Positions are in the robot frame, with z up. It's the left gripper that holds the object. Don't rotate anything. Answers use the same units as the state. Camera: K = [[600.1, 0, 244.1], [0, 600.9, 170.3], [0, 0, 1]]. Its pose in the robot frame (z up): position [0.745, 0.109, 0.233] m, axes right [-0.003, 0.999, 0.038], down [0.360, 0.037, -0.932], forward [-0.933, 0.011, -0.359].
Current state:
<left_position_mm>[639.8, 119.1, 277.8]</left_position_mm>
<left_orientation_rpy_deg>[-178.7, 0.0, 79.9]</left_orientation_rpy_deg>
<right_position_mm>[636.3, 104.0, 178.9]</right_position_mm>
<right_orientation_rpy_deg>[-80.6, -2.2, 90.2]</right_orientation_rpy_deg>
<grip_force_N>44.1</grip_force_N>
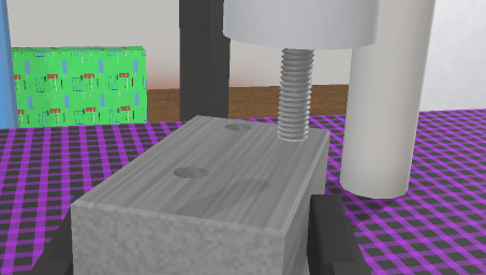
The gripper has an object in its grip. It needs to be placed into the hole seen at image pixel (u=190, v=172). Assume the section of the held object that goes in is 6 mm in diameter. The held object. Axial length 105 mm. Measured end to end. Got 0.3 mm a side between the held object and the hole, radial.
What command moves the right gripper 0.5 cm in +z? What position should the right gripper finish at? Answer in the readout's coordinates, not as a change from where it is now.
[636.3, 104.0, 183.9]
